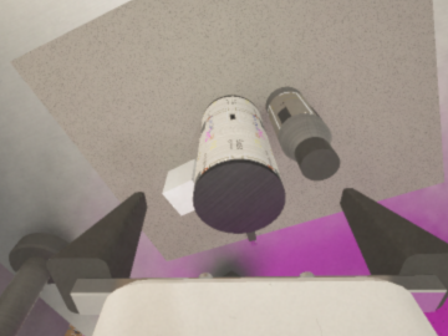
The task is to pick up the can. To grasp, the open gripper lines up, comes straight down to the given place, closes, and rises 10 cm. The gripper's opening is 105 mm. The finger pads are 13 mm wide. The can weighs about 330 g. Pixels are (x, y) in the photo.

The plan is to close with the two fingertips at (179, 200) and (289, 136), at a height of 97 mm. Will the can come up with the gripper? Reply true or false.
true
